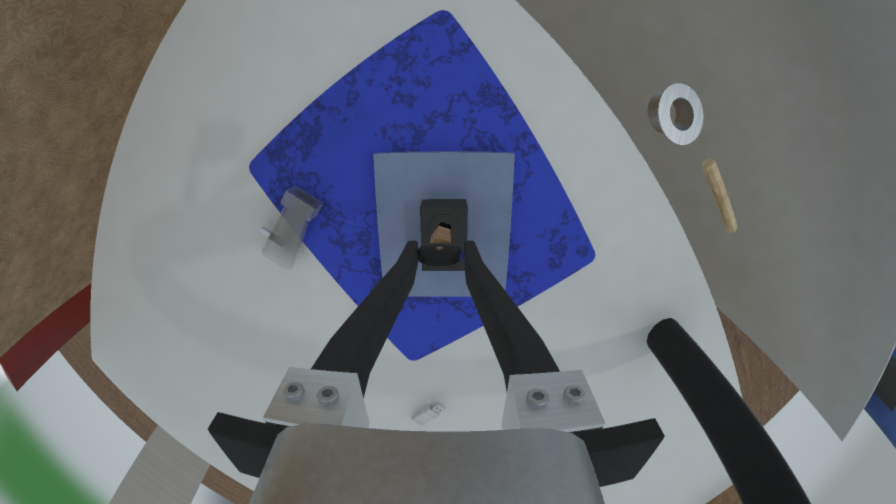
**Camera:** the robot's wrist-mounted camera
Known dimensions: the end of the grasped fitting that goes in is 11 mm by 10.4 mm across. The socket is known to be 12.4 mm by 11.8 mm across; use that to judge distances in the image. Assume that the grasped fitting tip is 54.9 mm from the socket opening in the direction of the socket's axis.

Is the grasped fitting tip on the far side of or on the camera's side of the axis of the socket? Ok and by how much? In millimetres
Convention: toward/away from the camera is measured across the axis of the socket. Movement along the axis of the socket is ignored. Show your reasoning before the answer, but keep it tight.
Tip at (442, 235), socket at (444, 230)
Gap along the axis ≈ 54.9 mm
Pushed straight in, it lands at (442, 208)
Its miss has a component of 21.5 px towards the camera
Scale that way ≈ 1.32 px/mm
Offset = 21.5 / 1.32 = 16.3 mm
Final answer: camera's side, 16.3 mm
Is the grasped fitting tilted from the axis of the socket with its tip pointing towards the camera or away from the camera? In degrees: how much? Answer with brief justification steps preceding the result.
Tip at (442, 235)
30 mm back along its center line: (439, 252)
If it were straight, that would be at (441, 257)
The difference has a component of 5.0 px towards the camera
At about 1.96 px/mm, that's 5.0 / 1.96 = 2.6 mm
Its tail end leans asin(2.6 / 30) = 5° that way, so its tip points away from the camera
Final answer: away, 5 deg
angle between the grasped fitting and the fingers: 5 deg
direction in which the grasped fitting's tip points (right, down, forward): [0.02, -0.31, 0.95]
